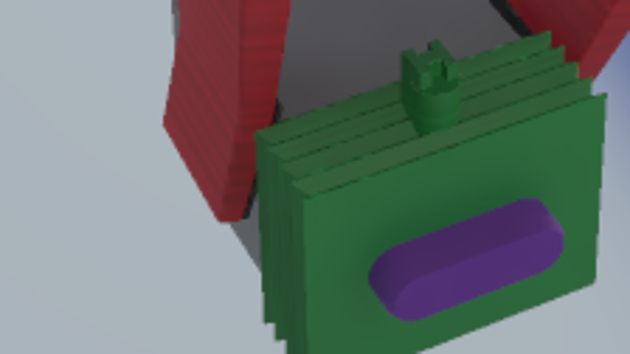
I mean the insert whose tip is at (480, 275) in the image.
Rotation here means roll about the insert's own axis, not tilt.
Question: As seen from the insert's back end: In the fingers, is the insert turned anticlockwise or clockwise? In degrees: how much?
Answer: clockwise, 15°
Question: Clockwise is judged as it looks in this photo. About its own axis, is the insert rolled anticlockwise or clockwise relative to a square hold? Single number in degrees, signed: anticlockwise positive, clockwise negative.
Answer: 15
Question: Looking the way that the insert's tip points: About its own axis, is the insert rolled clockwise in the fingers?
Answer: yes
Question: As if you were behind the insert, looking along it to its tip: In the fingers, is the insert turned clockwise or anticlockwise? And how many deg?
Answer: clockwise, 15°
